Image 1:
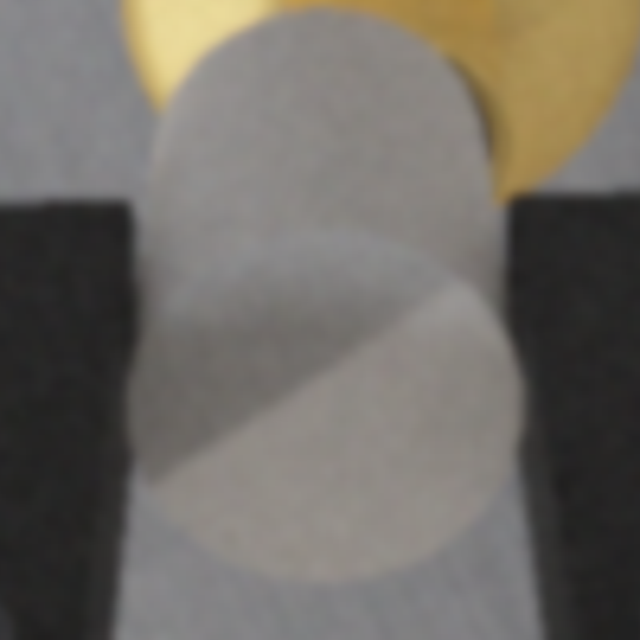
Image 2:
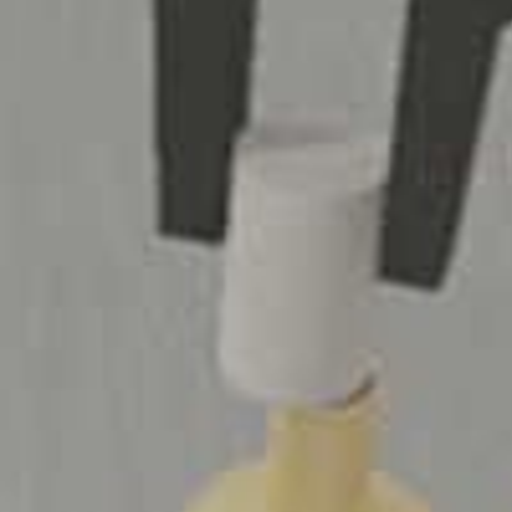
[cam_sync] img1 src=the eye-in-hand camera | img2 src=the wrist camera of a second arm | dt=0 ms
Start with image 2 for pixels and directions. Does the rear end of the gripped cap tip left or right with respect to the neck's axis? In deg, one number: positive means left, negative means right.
0
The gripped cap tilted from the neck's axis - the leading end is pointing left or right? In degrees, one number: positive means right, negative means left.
0
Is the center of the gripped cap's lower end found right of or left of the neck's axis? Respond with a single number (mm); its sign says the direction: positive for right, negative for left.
-3.8
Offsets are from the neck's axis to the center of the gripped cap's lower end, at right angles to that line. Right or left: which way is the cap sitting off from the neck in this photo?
left
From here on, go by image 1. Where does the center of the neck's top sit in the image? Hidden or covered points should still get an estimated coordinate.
(396, 149)
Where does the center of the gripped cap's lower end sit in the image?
(320, 161)
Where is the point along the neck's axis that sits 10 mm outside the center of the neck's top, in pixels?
(403, 230)
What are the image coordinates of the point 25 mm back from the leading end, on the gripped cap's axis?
(324, 388)
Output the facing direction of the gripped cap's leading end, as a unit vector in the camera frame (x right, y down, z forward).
[-0.01, -0.41, 0.91]
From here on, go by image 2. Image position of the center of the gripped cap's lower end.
(295, 363)
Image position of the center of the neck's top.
(329, 375)
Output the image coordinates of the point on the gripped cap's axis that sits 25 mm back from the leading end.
(313, 170)
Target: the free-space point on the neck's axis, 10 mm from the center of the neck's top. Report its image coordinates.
(337, 301)
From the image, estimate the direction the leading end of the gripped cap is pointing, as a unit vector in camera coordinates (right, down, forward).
[-0.12, 0.84, 0.53]
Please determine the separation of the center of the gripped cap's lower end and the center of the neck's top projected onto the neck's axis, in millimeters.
0.9 mm
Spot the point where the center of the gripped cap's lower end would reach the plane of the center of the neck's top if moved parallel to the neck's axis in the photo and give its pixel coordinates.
(295, 369)
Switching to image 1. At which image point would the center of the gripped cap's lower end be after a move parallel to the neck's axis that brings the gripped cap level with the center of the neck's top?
(320, 154)
